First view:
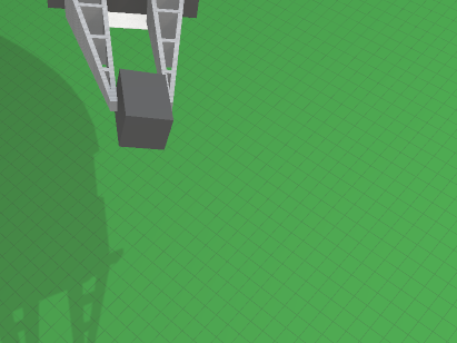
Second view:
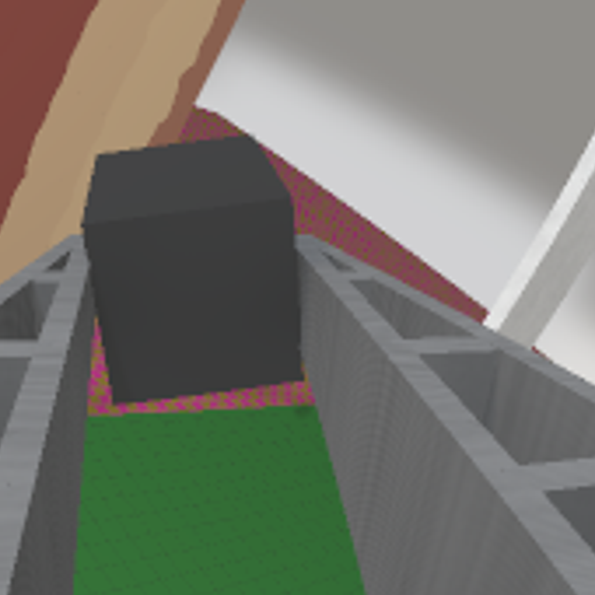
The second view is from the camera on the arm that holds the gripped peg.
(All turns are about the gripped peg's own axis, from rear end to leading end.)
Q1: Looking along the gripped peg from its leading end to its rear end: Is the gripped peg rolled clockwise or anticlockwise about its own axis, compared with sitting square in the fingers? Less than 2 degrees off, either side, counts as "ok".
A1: Clockwise
